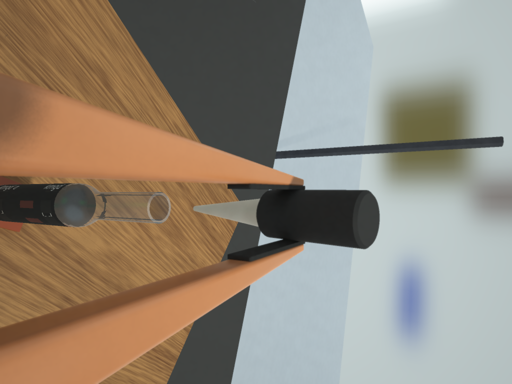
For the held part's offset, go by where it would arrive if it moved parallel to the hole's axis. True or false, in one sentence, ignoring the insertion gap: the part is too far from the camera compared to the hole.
True, it is too far from the camera.
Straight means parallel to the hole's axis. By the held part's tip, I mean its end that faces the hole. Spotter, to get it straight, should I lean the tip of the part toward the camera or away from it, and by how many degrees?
Toward the camera, 11°
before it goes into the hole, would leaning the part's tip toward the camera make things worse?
no
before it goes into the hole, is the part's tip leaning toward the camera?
no
